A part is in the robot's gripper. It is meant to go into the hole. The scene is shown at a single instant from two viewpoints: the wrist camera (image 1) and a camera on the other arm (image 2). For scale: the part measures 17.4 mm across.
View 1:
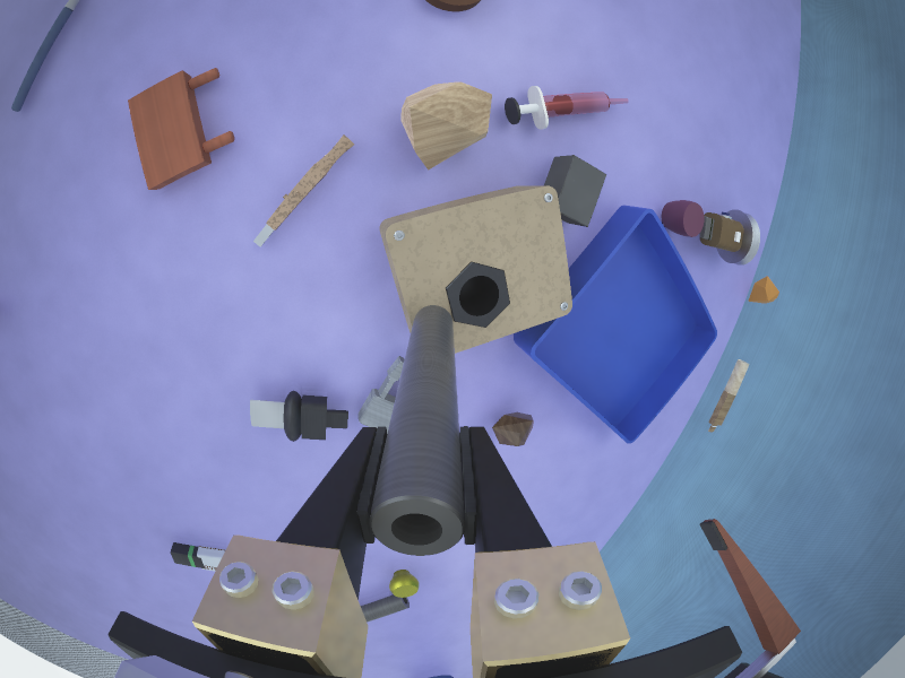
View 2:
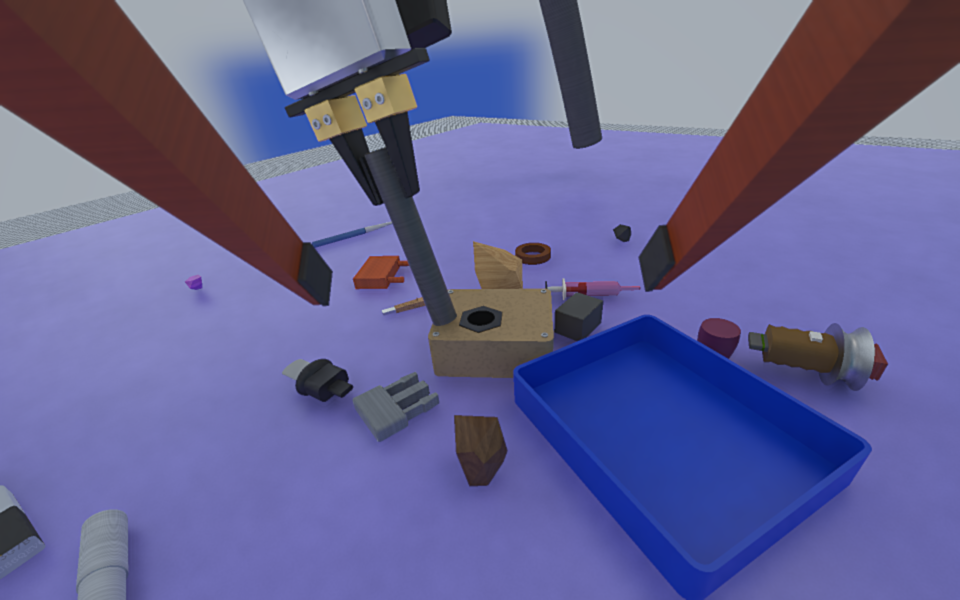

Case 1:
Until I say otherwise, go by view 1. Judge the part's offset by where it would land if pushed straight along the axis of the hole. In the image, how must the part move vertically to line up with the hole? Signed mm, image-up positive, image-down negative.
+10.5 mm
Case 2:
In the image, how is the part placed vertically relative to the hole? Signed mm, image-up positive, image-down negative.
-10.5 mm
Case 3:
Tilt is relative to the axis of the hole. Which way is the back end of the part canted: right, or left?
It's canted left.
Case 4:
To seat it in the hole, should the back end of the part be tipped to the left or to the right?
right
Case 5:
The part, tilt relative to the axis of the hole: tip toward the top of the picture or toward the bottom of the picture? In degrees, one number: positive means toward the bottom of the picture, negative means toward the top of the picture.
1
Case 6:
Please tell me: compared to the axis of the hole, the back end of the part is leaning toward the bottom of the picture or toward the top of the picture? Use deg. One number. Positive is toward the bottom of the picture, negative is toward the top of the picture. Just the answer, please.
-1
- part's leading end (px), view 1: (433, 323)
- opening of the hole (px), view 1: (479, 296)
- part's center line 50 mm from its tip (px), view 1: (428, 375)
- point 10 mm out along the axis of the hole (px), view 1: (487, 302)
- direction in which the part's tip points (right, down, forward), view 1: [-0.02, -0.36, 0.93]
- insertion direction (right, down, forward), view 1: [-0.27, -0.37, 0.89]
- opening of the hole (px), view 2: (481, 317)
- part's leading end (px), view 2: (444, 319)
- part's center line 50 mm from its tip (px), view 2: (418, 251)
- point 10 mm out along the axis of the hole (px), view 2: (479, 305)
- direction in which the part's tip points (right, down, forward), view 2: [0.30, 0.86, 0.42]
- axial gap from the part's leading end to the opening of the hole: 2.3 mm
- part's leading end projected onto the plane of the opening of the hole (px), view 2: (445, 321)
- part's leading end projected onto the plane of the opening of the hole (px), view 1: (432, 322)
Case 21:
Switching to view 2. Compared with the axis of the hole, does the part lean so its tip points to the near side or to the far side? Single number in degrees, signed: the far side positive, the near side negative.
-7
